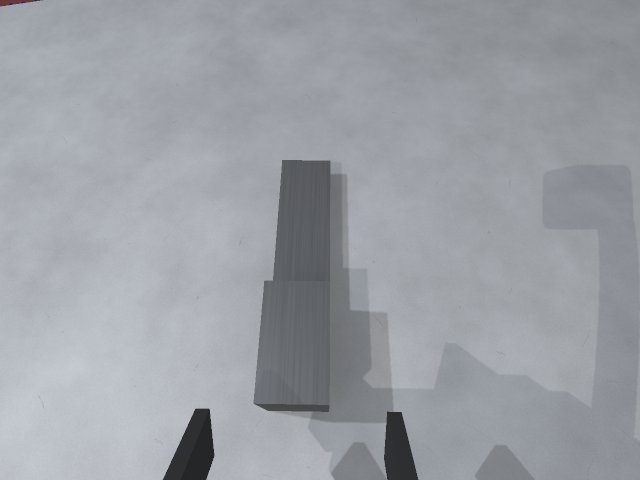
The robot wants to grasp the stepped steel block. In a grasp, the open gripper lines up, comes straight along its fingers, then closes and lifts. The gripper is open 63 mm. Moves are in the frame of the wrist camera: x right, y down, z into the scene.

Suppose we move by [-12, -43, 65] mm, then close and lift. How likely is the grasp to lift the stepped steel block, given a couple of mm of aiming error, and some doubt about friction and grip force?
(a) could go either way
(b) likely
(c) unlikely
b
